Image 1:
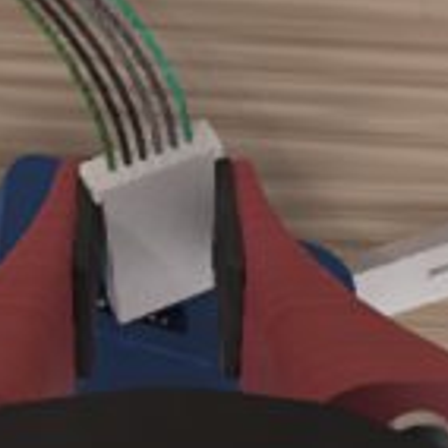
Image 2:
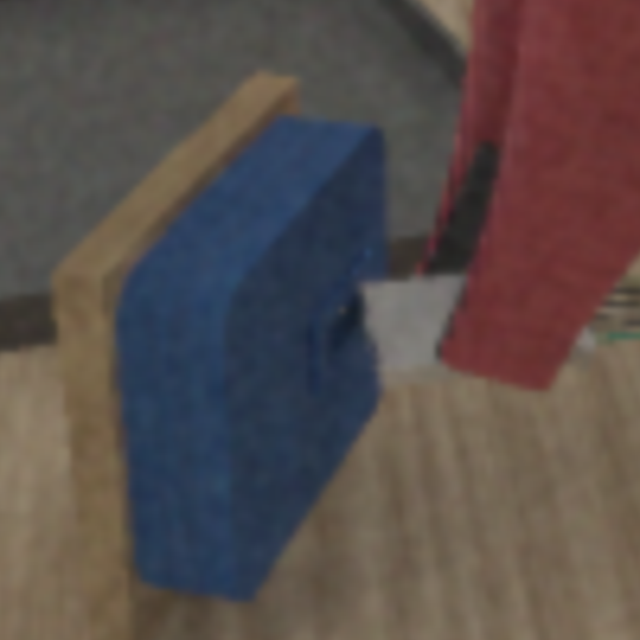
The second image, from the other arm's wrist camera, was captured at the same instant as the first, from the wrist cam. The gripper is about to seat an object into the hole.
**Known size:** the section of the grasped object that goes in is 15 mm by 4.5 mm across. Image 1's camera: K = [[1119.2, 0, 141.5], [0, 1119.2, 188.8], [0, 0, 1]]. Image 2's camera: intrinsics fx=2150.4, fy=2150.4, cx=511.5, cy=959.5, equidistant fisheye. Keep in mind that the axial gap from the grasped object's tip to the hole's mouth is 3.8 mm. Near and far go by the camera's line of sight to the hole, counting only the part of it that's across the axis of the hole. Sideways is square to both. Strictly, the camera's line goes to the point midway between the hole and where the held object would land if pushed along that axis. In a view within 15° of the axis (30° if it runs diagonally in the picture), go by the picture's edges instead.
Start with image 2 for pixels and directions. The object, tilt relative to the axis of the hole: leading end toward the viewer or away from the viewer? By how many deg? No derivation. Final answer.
toward, 26 degrees

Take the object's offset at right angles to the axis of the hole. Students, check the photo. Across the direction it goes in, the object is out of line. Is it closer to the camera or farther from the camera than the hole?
Closer

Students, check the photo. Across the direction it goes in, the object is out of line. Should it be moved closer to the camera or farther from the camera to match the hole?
Farther

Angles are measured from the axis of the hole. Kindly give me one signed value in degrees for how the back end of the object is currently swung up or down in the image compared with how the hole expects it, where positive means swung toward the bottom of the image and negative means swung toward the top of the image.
-16°

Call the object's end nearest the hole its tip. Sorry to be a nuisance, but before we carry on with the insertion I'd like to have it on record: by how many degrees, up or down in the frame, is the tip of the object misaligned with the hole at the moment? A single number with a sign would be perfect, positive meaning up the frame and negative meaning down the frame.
-16°

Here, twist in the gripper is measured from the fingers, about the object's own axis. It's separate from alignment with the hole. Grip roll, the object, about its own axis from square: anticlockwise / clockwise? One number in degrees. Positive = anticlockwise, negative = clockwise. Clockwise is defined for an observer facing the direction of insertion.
+23

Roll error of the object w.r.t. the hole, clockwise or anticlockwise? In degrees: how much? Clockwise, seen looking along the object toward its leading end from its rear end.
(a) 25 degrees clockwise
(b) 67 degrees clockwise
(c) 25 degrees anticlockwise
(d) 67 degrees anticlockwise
c

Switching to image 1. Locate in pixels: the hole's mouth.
(138, 306)

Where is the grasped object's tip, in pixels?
(163, 293)

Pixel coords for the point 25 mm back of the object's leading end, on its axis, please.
(153, 179)

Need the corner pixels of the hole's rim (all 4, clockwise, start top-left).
(88, 277), (186, 306), (187, 336), (86, 307)

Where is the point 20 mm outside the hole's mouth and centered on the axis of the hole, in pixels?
(206, 228)

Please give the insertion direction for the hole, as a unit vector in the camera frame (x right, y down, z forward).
[-0.44, 0.58, 0.69]

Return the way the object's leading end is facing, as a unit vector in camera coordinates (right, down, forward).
[0.07, 0.63, 0.77]

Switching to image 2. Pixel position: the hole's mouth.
(347, 322)

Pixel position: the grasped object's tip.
(368, 336)

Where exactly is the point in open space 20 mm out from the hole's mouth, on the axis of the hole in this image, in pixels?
(487, 343)

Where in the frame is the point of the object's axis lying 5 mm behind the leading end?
(404, 332)

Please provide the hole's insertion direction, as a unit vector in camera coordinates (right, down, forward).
[-0.96, -0.21, 0.17]

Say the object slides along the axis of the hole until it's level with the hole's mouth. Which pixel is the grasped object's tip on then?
(342, 332)

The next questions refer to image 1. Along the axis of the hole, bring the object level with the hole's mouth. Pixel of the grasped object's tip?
(151, 307)

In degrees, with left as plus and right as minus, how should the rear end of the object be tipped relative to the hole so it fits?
-24°

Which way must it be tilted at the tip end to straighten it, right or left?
left
